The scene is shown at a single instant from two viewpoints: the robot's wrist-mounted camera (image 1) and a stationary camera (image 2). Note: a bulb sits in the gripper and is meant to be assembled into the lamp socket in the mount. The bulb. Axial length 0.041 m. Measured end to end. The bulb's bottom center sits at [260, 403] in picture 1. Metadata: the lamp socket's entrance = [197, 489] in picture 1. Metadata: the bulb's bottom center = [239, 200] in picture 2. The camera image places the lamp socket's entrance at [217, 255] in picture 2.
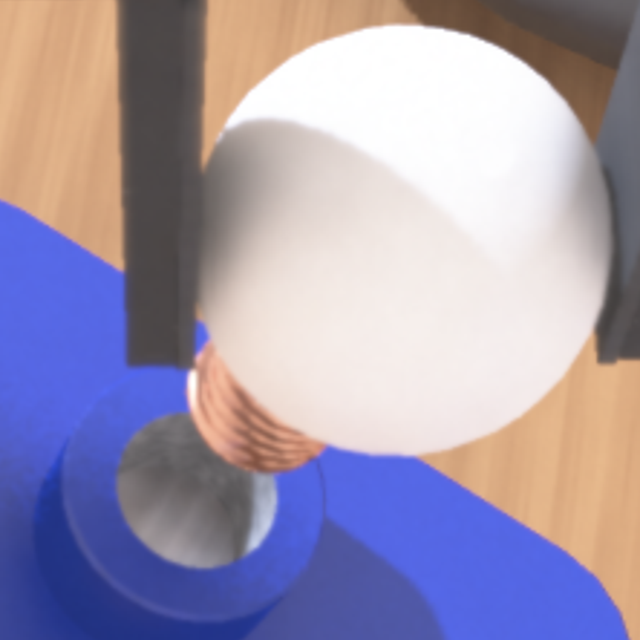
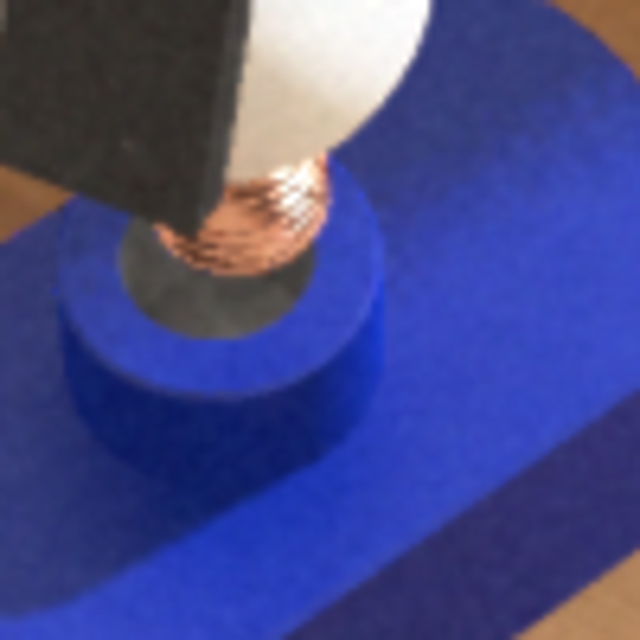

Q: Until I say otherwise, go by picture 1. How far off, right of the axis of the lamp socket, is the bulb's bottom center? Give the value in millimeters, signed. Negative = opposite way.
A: 2

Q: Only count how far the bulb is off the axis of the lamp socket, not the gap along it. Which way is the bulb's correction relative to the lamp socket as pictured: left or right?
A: Left

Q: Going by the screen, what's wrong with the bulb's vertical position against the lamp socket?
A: It's high

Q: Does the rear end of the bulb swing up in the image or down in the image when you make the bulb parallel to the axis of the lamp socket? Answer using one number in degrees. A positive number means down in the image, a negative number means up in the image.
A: -1

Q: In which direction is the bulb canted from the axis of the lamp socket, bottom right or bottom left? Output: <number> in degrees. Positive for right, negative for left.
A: -2

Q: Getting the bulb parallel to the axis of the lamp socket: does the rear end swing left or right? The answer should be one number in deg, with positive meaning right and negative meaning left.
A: -2
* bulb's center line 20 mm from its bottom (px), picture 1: [356, 293]
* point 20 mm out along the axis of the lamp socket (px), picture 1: [270, 389]
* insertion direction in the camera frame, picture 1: [-0.24, 0.26, 0.94]
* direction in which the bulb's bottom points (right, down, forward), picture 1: [-0.28, 0.24, 0.93]
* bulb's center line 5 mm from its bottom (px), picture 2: [234, 159]
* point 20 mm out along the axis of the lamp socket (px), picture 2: [205, 83]
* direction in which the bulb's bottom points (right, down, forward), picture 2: [0.01, 0.62, 0.78]
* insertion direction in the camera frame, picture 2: [-0.02, 0.65, 0.76]
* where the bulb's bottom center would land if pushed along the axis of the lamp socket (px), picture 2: [245, 293]
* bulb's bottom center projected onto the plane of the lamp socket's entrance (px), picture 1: [220, 456]
